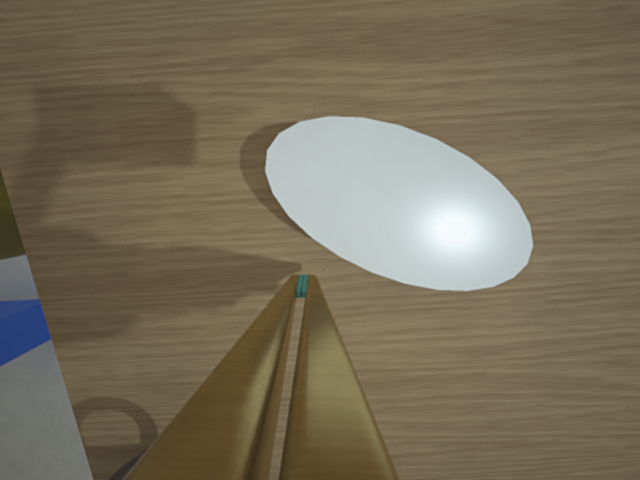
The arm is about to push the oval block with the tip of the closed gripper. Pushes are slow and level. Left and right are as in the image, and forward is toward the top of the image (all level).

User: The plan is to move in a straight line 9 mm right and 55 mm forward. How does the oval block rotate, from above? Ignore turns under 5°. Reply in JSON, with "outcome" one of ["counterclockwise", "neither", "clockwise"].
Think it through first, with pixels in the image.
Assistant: The push goes from [303, 277] to [320, 171].
In the image, it goes mostly up.
The center of mass is at [391, 206].
The push's line passes left of the center of mass.
Pushing up, left of the center of mass, turns it clockwise.
Answer: {"outcome": "clockwise"}
